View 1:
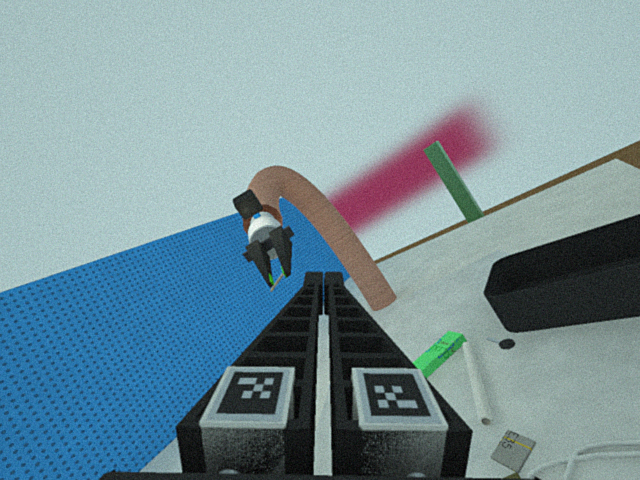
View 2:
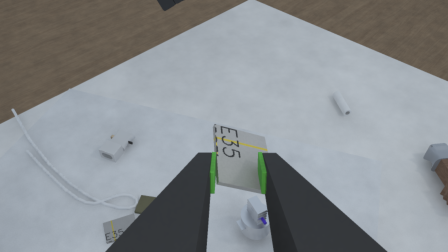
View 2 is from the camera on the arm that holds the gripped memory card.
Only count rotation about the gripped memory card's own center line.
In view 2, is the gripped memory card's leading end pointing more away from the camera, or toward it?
away
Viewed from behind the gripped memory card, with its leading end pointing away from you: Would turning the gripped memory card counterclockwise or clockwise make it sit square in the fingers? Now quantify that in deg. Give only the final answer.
counterclockwise, 22 degrees
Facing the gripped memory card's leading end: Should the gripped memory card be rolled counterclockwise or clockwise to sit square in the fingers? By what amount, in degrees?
clockwise, 22 degrees
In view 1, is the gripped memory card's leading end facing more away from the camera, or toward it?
toward
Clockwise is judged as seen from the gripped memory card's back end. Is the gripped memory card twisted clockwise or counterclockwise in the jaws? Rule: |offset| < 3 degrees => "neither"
clockwise
